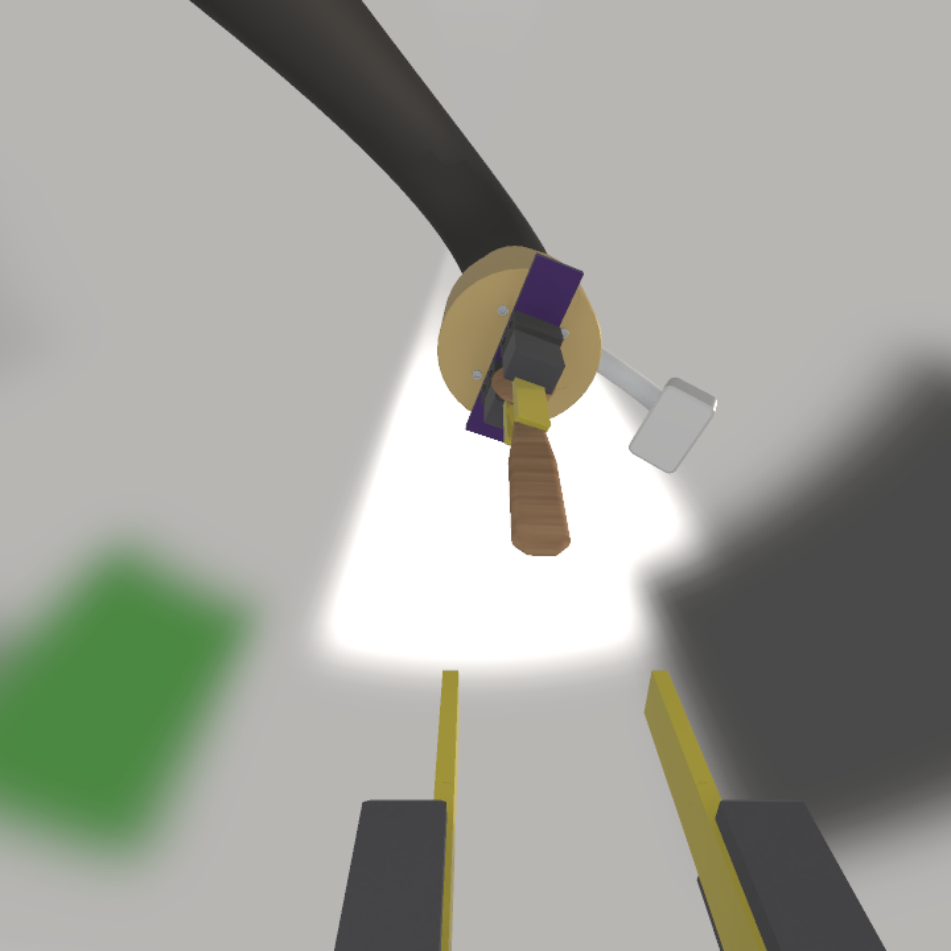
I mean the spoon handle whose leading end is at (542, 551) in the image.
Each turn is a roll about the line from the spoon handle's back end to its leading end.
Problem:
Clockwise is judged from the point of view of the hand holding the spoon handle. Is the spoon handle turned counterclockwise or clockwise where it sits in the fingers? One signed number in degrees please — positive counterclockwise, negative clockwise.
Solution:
-19
